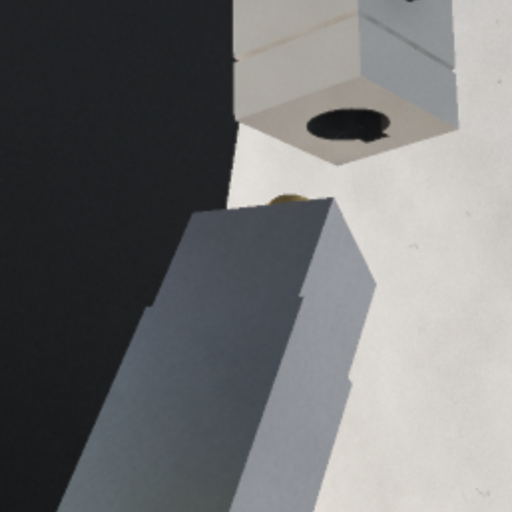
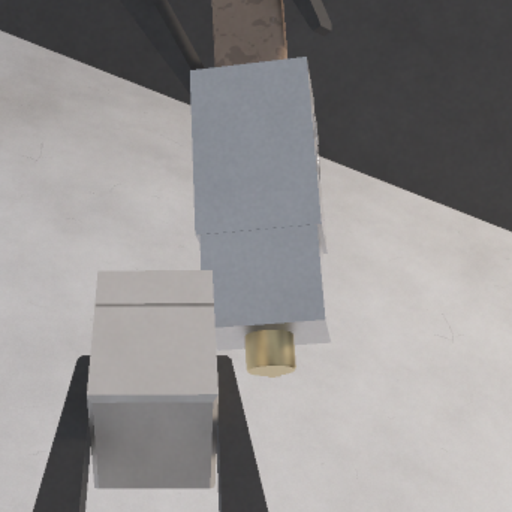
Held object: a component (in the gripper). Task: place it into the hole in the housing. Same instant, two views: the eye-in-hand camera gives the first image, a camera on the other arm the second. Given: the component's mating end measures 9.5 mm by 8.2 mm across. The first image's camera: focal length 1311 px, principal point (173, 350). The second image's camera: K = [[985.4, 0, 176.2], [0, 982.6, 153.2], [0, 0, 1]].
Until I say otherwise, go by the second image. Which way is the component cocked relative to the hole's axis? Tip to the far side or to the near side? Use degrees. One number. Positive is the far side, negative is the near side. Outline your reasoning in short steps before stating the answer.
Tip at (271, 370)
50 mm back along its center line: (254, 101)
If it were straight, that would be at (251, 184)
The difference has a component of 102.4 px to the near side
At about 4.17 px/mm, that's 102.4 / 4.17 = 24.6 mm
Its rear end leans asin(24.6 / 50) = 29° that way, so its tip points to the far side
Answer: +29
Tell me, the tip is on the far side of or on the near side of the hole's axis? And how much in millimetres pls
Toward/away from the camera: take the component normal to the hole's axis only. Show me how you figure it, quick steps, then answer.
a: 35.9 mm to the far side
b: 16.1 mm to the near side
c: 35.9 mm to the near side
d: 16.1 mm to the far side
The second image: tip at (271, 370), hole at (155, 317)
The first image: tip at (296, 215), hole at (348, 124)
Let g be the gap along the axis, d the offset away from the second image's camera, and s the offset to the right in the second image
s ≈ 17.8 mm
In the second image it looks -8.4 mm out along the axis: 0.71 g - 0.7 d + 0.06 s = -8.4
In the first image it looks 11.2 mm out along the axis: 0.92 g + 0.33 d + 0.2 s = 11.2
Solving: g = 2.5 mm, d = 16.1 mm
Answer: d
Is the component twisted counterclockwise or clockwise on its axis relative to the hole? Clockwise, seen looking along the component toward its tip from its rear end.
clockwise
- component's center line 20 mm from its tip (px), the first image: (253, 333)
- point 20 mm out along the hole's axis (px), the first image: (354, 297)
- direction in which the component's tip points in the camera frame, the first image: [0.31, -0.77, 0.56]
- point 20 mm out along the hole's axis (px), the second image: (157, 232)
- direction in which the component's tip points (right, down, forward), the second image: [0.02, 0.91, -0.42]
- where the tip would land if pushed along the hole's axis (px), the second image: (272, 383)
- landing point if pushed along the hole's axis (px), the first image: (296, 196)
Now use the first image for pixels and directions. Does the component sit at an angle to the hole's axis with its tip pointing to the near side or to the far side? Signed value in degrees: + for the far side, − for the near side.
+25
